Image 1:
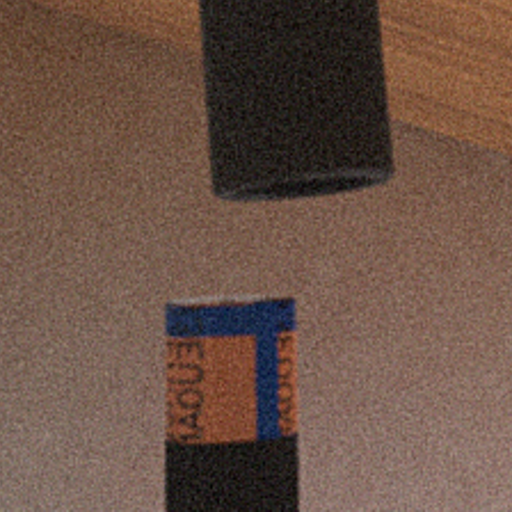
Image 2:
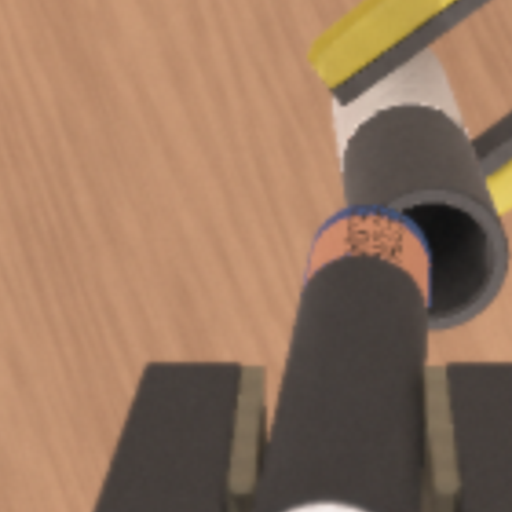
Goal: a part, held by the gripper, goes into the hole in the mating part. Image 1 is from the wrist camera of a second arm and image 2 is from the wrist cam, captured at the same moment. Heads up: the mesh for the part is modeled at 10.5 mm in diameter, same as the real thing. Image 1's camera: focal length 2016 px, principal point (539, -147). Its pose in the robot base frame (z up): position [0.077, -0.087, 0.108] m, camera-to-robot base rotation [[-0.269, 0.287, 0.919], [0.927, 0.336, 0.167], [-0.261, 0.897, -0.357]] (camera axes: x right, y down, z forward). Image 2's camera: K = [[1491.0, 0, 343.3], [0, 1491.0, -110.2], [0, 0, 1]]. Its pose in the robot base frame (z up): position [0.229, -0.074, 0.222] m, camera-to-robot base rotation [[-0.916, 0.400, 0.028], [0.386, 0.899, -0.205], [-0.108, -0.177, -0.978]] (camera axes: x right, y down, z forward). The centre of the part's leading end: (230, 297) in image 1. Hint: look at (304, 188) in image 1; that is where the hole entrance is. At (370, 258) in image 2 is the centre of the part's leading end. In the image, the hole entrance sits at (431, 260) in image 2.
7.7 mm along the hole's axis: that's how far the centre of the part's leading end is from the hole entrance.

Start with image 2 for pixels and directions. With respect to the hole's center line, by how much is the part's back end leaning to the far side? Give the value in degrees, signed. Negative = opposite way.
-1
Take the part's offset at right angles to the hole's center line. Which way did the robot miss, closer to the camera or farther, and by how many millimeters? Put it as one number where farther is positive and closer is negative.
-5 mm
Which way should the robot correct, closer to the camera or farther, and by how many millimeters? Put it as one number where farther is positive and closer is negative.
+5 mm
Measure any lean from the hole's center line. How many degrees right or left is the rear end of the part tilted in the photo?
7° left.
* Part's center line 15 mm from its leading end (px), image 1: (232, 491)
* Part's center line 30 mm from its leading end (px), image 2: (346, 447)
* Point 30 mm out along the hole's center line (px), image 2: (476, 435)
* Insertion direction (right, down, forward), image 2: [-0.05, -0.18, 0.98]
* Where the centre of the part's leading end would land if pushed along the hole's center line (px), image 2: (364, 223)
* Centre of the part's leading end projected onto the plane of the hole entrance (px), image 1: (223, 201)
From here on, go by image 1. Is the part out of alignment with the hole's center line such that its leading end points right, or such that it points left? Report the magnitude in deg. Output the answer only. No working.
Right, 4°
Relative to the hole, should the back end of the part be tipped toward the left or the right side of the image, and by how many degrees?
Toward the right side, 4 degrees
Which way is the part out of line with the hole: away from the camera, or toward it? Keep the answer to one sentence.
It is out of line away from the camera.
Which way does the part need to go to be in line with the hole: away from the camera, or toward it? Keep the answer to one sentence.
It needs to go toward the camera.
